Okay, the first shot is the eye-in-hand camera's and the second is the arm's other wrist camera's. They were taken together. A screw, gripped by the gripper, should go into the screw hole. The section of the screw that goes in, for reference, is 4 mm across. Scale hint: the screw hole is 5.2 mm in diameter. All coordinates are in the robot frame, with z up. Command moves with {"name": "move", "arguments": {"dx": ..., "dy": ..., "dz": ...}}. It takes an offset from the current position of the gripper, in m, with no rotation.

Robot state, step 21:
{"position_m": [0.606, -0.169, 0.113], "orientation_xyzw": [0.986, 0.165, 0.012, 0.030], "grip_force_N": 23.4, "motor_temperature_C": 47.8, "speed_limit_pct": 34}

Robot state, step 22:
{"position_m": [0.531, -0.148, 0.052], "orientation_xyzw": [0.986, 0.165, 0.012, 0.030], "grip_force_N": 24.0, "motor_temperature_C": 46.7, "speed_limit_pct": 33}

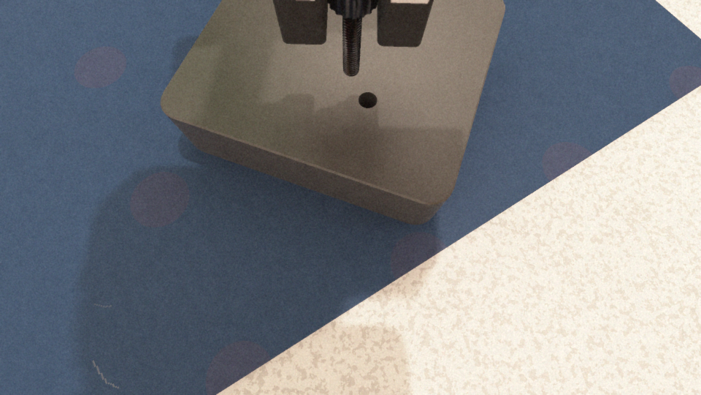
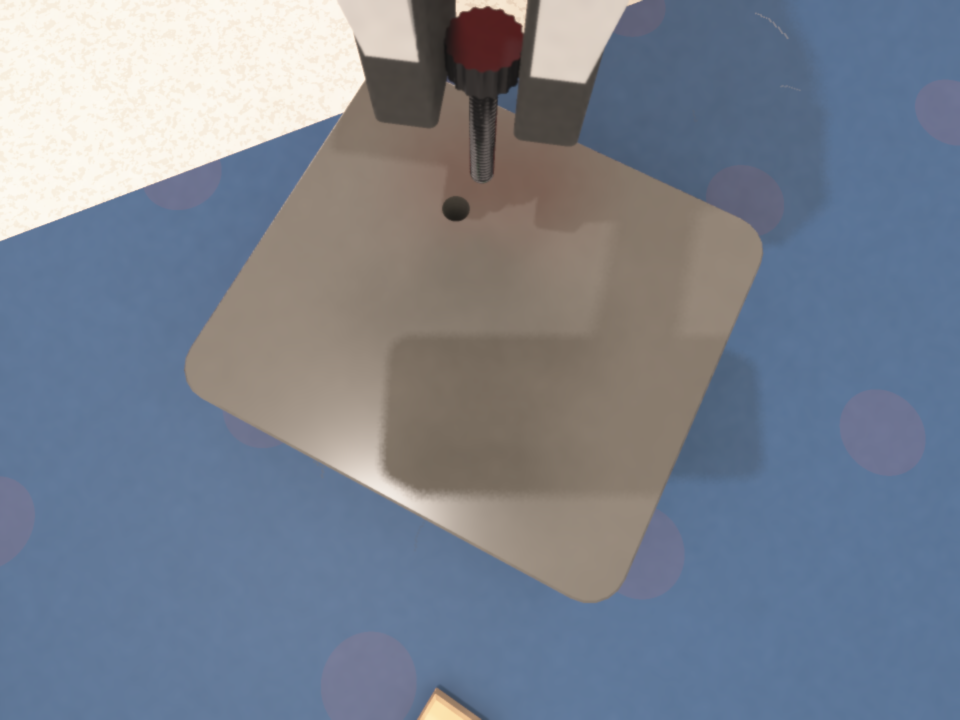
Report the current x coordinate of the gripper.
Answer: 0.531
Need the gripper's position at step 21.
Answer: [0.606, -0.169, 0.113]
